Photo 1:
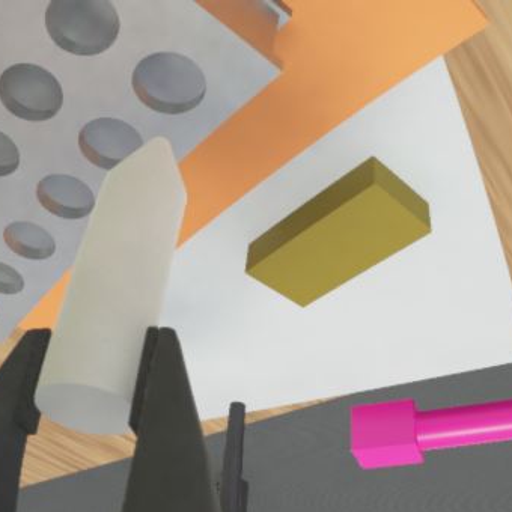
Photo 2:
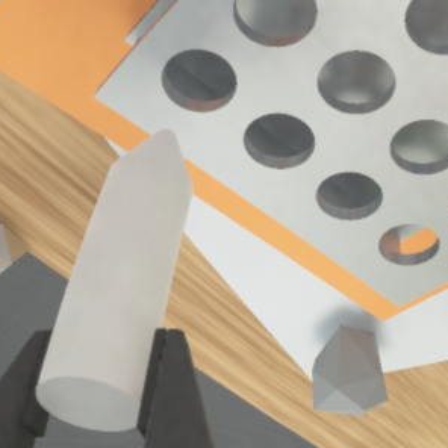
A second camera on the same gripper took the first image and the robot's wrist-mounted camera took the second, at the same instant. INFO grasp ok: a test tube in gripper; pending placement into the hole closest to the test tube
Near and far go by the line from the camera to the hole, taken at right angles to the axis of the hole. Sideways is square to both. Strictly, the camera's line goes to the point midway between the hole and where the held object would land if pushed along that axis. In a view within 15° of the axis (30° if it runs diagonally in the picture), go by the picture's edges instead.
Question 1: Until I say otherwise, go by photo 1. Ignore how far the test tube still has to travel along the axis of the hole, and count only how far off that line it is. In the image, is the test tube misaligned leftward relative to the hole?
No
